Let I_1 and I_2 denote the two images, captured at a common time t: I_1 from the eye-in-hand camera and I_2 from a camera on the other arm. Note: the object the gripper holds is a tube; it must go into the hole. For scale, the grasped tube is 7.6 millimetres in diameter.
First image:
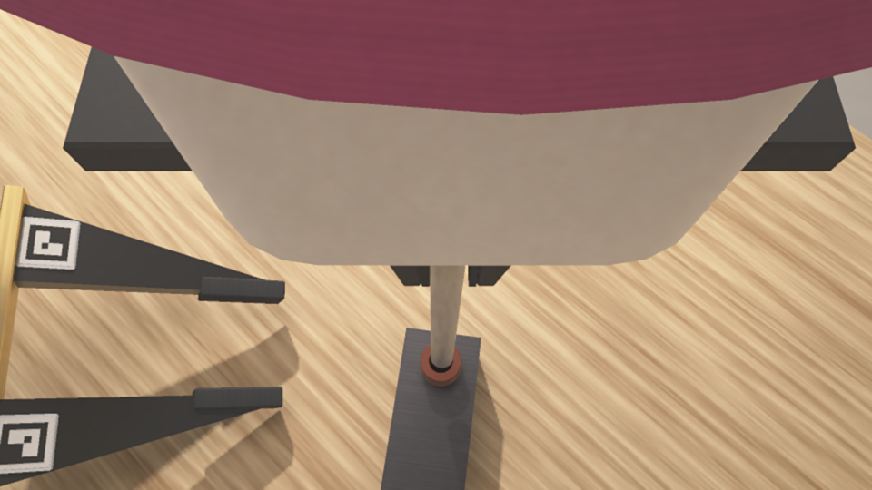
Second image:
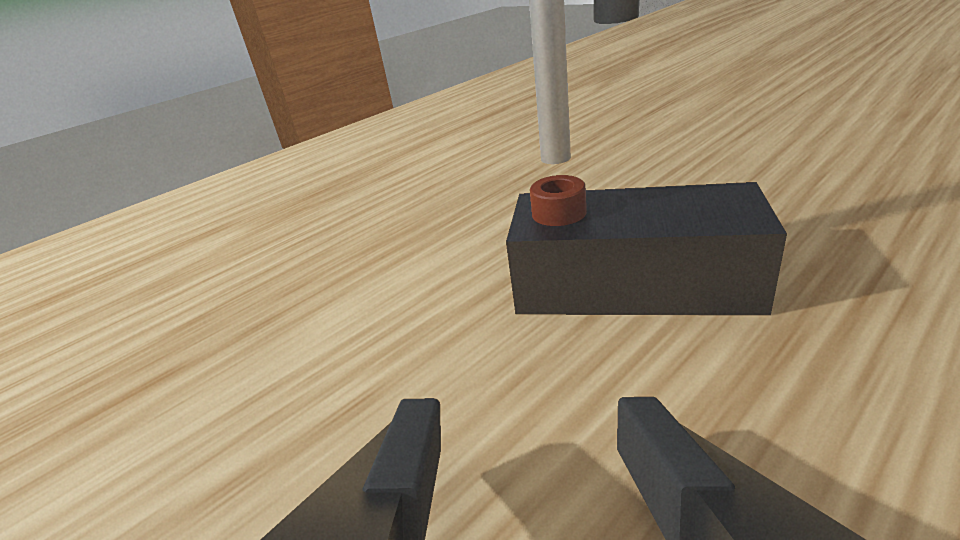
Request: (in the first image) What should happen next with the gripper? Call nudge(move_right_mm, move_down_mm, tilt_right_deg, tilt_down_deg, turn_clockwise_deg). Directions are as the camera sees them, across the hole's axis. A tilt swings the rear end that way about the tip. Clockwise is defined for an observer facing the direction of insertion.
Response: nudge(-0.2, -0.1, 0, 0, 0)
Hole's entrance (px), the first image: [441, 361]
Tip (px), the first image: [441, 356]
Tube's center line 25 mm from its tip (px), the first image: [443, 338]
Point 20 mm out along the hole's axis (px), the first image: [441, 347]
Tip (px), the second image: [555, 158]
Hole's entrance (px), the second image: [557, 185]
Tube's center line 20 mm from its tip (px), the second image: [551, 77]
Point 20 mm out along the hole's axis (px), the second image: [552, 109]
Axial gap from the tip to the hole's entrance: 7.4 mm
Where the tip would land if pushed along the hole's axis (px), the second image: [557, 185]
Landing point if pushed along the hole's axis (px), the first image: [441, 361]

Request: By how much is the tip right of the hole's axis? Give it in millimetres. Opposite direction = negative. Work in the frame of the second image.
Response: 0.1

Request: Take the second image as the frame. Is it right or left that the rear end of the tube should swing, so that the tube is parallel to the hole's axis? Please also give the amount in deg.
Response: 0 deg

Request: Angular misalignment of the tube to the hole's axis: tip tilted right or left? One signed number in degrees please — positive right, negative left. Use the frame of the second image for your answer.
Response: 0
